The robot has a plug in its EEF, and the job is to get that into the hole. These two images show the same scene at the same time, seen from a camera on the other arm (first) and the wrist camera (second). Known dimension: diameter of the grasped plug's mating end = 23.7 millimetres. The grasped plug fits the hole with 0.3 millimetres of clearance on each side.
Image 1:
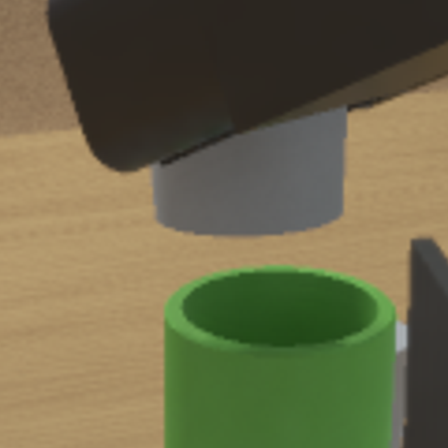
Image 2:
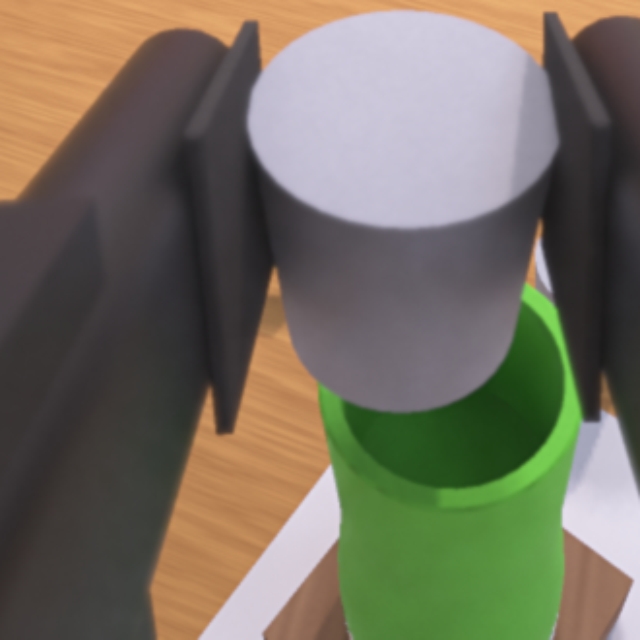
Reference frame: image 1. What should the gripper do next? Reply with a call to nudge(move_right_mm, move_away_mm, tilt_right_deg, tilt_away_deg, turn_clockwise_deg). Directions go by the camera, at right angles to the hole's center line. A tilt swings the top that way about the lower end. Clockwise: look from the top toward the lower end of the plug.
nudge(3.9, 2.9, 2, -6, 0)
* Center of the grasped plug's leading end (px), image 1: (248, 213)
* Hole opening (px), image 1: (279, 306)
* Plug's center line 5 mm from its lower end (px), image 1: (247, 172)
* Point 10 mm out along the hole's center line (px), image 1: (281, 230)
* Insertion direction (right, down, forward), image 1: [0.02, 0.92, 0.40]
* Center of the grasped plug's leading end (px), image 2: (401, 308)
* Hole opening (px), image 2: (451, 374)
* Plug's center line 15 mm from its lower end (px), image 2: (403, 206)
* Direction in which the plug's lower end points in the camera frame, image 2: [-0.03, 0.75, 0.66]
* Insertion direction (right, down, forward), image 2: [0.01, 0.68, 0.73]
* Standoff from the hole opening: 13 mm
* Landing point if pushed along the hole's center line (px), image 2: (405, 371)
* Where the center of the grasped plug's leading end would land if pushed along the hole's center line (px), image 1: (247, 315)
